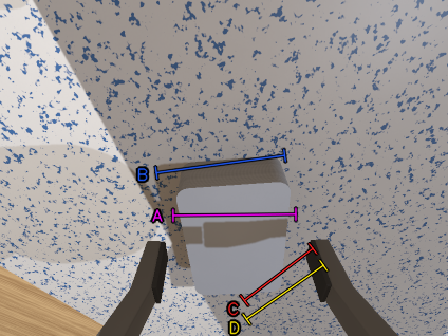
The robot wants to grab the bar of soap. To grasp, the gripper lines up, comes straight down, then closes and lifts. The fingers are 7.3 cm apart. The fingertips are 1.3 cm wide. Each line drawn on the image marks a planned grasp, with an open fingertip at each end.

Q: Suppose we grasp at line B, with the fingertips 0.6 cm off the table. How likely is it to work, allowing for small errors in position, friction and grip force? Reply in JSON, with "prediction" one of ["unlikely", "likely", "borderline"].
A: {"prediction": "unlikely"}
